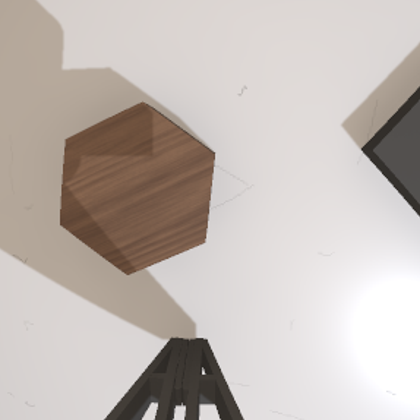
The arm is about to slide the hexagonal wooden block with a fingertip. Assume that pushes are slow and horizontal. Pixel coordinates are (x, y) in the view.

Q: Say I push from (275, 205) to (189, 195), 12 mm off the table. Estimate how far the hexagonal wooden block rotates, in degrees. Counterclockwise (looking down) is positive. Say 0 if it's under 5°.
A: 0
